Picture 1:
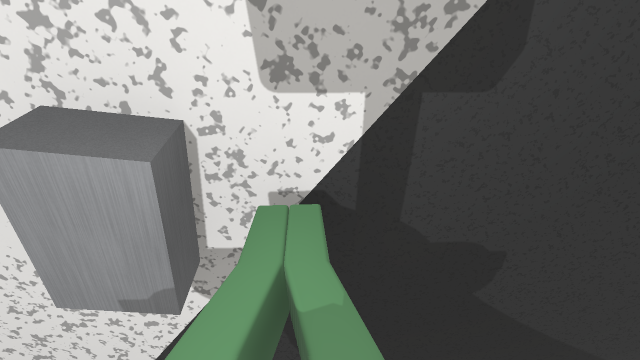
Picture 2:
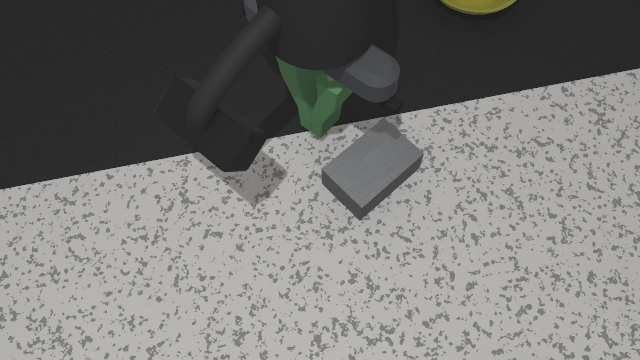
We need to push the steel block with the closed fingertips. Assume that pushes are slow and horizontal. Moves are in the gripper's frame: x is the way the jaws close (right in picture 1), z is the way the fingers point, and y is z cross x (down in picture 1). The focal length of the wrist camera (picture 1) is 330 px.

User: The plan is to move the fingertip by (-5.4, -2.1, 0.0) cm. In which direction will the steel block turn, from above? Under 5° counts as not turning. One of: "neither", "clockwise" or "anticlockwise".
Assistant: anticlockwise

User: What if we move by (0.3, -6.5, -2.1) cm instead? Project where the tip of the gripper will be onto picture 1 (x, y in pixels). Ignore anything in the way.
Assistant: (273, 34)

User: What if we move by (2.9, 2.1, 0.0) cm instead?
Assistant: (373, 272)

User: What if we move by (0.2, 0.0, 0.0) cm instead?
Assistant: (296, 232)
